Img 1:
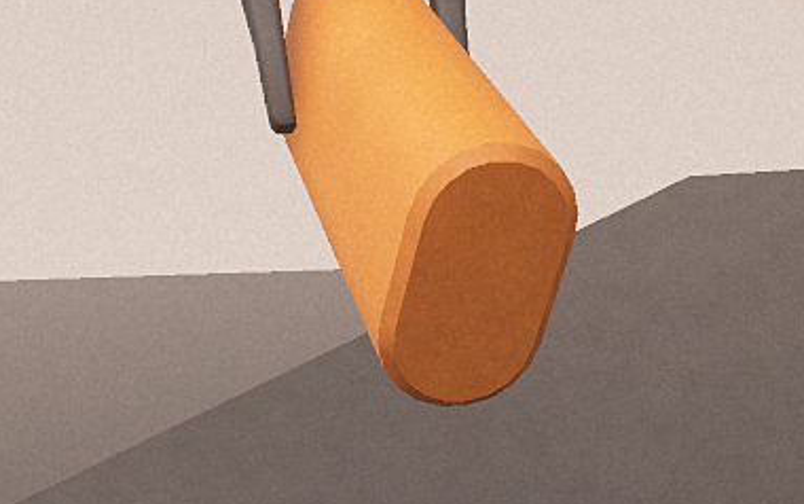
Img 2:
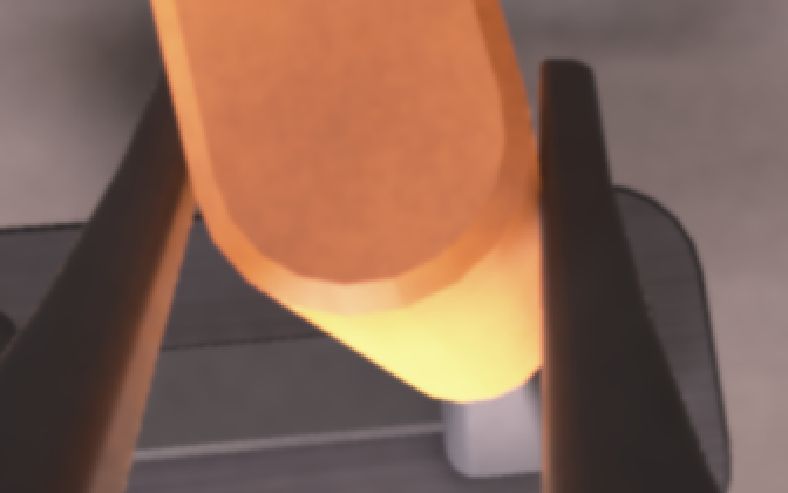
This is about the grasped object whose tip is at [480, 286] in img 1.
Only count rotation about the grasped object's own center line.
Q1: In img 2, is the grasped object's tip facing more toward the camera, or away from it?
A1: away

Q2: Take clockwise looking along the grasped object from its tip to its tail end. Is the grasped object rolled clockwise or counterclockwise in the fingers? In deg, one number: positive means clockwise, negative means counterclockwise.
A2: 18
